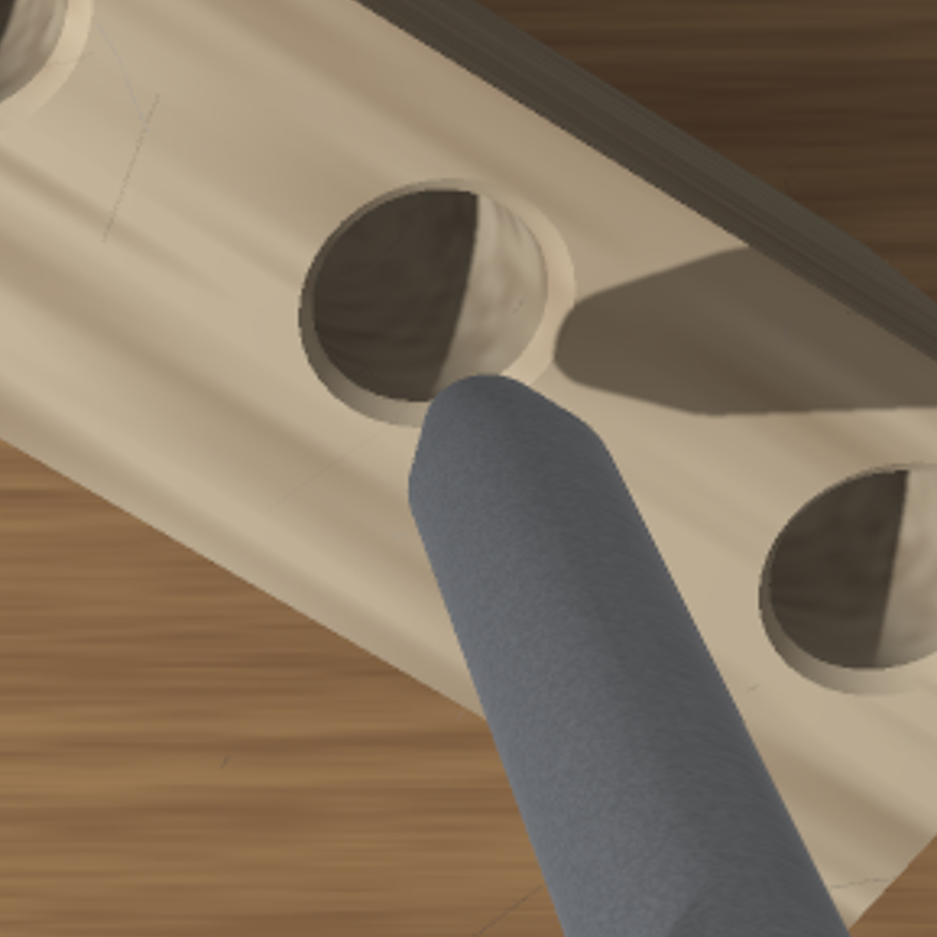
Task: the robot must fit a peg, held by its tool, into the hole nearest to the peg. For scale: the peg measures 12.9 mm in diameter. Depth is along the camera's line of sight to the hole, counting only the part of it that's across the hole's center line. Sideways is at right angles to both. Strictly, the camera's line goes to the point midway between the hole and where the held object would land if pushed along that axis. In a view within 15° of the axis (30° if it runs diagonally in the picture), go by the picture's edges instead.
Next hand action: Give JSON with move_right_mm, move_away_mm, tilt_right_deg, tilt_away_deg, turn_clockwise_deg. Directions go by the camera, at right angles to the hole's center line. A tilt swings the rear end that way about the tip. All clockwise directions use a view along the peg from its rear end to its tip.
{"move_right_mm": 2.5, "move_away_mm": -3.0, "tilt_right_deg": 8, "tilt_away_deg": 2, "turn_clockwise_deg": 0}
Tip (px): [484, 425]
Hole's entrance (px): [436, 304]
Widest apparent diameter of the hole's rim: 242 px
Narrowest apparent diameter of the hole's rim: 207 px
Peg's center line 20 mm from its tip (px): [556, 593]
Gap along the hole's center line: 11.0 mm
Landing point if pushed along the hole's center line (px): [430, 354]
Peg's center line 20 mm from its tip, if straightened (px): [600, 576]
